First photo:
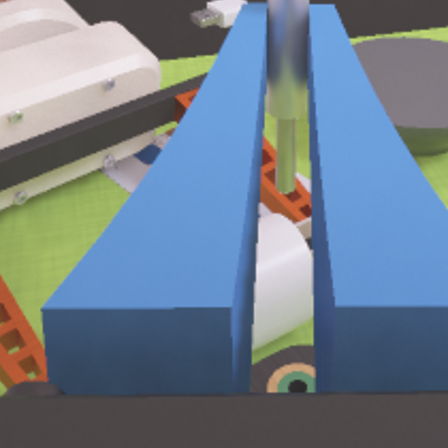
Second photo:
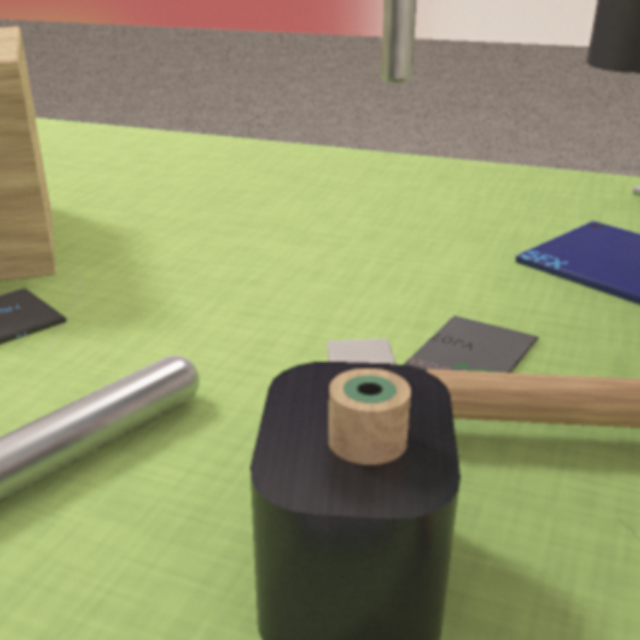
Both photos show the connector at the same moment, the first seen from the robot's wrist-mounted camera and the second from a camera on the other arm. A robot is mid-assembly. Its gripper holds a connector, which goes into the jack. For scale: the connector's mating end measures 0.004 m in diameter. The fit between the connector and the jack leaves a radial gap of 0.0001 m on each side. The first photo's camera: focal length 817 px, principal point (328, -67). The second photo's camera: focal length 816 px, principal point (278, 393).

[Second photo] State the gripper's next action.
Move the connector 1.5 mm to the left and 3.6 mm further from the camera. Then push it straight in.
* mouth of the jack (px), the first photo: (297, 387)
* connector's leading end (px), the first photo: (285, 189)
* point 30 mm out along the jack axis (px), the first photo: (300, 271)
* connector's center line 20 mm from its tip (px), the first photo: (286, 99)
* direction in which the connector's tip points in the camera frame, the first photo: [-0.03, 0.95, 0.31]
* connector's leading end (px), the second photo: (396, 80)
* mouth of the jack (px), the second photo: (369, 389)
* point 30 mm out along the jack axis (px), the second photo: (378, 208)
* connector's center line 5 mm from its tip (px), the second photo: (398, 37)
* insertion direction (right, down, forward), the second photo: [0.02, 0.85, 0.53]
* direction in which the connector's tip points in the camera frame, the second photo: [0.02, 0.85, 0.53]
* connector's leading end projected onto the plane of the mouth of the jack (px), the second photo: (378, 401)
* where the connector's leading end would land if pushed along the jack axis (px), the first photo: (282, 379)
